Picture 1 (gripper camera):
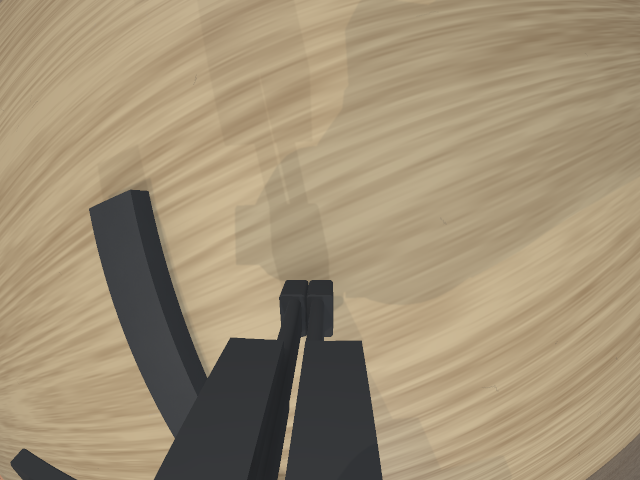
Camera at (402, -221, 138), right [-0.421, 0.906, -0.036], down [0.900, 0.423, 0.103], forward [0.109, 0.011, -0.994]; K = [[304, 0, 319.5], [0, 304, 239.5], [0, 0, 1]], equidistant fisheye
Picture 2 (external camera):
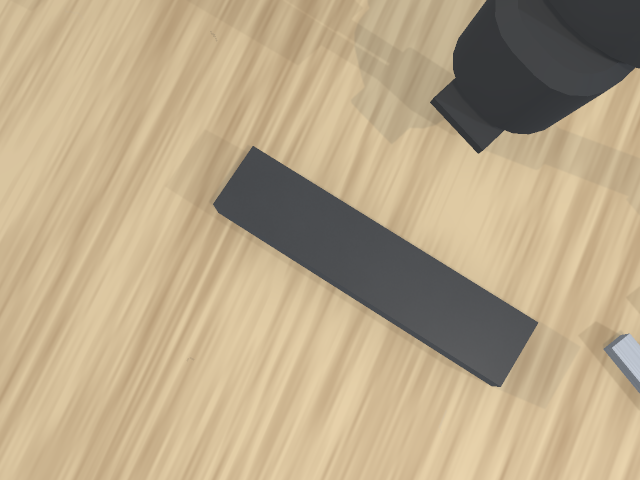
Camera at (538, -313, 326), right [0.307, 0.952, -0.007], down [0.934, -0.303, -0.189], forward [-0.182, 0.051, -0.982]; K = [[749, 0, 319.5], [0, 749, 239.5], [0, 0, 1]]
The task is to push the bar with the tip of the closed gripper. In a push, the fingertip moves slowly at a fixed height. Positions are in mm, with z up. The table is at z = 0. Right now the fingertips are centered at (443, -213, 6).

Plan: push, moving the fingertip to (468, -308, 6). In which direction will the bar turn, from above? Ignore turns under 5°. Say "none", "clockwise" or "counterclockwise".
counterclockwise

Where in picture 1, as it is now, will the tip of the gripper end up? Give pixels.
(127, 256)

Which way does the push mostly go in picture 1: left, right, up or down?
left

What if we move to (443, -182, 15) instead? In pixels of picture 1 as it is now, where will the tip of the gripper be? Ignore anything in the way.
(371, 333)

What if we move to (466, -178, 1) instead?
(354, 362)

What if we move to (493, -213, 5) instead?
(269, 380)
